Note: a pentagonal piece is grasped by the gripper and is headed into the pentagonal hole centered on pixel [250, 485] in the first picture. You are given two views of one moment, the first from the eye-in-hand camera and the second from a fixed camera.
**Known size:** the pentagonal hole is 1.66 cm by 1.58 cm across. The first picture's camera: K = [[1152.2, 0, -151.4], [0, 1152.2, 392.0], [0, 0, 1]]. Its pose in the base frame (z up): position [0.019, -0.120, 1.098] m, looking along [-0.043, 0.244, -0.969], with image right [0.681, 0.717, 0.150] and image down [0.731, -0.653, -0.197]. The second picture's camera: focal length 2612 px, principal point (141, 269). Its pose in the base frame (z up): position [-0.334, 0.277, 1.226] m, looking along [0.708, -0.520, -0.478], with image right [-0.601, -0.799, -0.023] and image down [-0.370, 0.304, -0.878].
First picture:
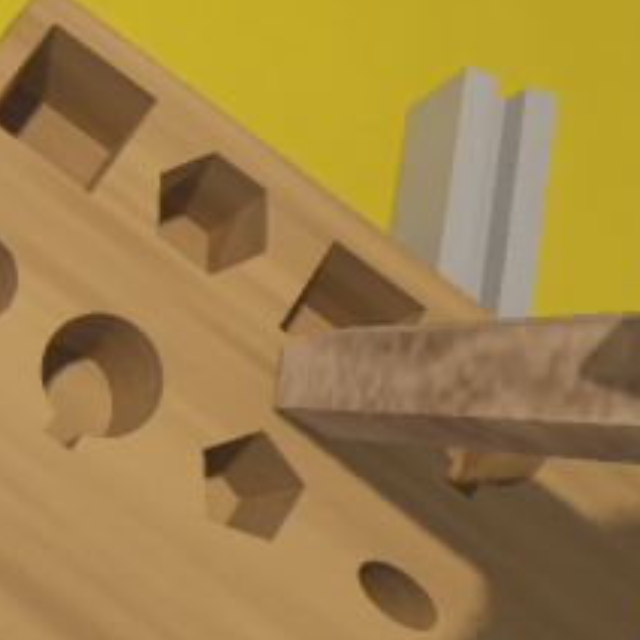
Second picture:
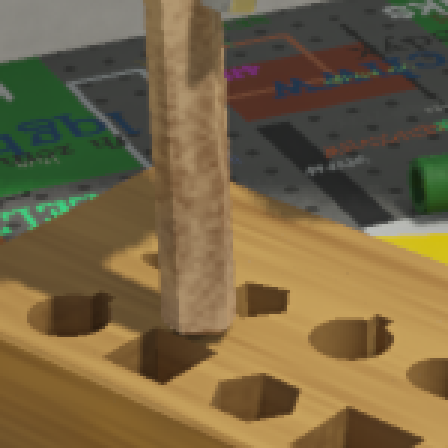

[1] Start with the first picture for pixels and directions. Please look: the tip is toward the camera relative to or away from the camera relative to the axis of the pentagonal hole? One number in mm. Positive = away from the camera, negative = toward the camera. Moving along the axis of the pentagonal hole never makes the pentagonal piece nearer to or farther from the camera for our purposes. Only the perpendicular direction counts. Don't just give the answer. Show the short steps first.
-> The first picture: tip at (317, 379), pentagonal hole at (250, 485)
The second picture: tip at (200, 326), pentagonal hole at (256, 299)
Let g be the gap along the axis, d the offset away from the first picture's camera, and s the offset downward in the first picture
s ≈ -11.7 mm
In the first picture it looks 13.4 mm out along the axis: 0.48 g + 0.88 d + 0.06 s = 13.4
In the second picture it looks -5.7 mm out along the axis: 0.87 g - 0.11 d + 0.48 s = -5.7
Solving: g = 1.8 mm, d = 15.0 mm
Answer: 15.0
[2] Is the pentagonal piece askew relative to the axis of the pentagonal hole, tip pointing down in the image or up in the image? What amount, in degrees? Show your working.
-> Tip at (317, 379)
50 mm back along its center line: (601, 382)
If it were straight, that would be at (572, 282)
The difference has a component of 104.5 px down in the image
At about 9.51 px/mm, that's 104.5 / 9.51 = 11.0 mm
Its back end leans asin(11.0 / 50) = 13° that way, so its tip points up in the image
Answer: 13 degrees up
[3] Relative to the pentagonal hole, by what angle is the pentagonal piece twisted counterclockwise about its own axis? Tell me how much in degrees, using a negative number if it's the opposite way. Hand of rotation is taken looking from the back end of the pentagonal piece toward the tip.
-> -7
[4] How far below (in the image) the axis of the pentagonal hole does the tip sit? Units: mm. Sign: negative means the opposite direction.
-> -11.7
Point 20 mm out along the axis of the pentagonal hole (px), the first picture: (325, 466)
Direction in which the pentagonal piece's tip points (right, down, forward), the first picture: [-0.21, -0.02, 0.98]
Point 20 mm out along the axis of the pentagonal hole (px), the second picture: (256, 220)
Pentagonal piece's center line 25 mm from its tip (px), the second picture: (194, 215)
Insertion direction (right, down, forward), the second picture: [0.02, 0.88, 0.48]
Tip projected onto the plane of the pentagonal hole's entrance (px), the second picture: (200, 332)
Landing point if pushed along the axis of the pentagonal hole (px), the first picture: (311, 382)
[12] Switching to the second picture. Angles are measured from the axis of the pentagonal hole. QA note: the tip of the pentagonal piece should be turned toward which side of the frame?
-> Left
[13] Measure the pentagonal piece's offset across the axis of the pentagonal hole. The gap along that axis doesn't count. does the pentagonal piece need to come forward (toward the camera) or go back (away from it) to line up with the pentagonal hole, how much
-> back, 14.7 mm
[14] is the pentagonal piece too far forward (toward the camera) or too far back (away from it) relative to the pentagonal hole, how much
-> too far forward, 14.7 mm
